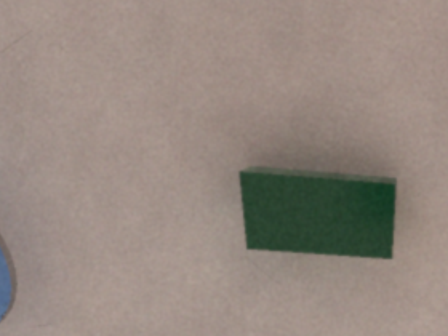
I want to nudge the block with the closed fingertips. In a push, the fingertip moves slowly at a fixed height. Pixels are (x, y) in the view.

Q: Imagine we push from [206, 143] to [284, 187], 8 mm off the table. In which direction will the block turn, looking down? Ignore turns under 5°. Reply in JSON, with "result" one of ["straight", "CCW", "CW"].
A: {"result": "straight"}
